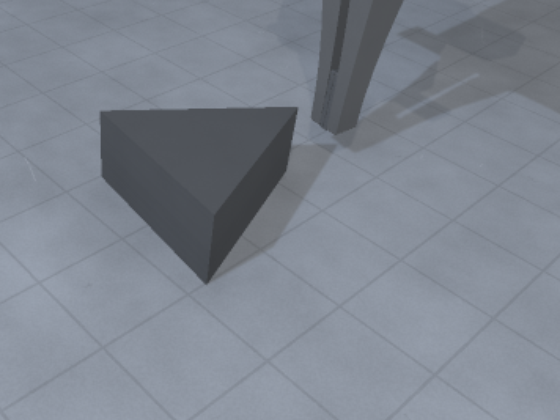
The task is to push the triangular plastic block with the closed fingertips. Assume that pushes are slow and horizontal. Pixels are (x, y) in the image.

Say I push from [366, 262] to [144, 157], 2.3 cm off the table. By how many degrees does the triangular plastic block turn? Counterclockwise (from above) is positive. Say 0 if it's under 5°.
-60
